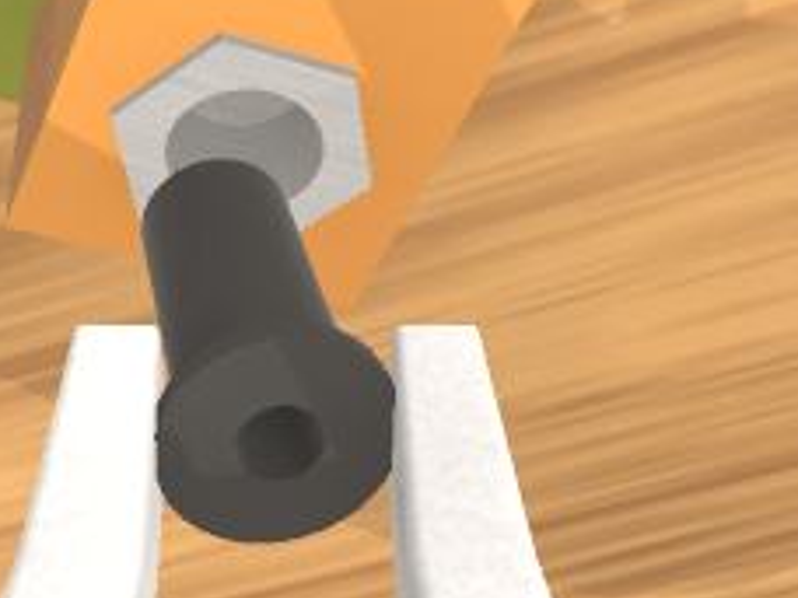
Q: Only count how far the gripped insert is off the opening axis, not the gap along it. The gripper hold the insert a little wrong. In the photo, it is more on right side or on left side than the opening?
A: Left side

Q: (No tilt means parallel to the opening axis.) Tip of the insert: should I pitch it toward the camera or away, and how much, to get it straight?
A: Toward, 12°

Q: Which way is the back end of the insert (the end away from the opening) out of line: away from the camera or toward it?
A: Toward it

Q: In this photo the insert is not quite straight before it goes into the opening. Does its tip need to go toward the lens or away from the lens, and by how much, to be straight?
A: Toward the lens, 12°

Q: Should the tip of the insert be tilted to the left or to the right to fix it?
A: The tip should be tilted to the right.

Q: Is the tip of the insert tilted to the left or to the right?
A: The tip is tilted to the left.

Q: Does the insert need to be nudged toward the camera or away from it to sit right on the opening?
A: Away from it

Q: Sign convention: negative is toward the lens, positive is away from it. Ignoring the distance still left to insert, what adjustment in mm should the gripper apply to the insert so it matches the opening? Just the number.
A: 2.0
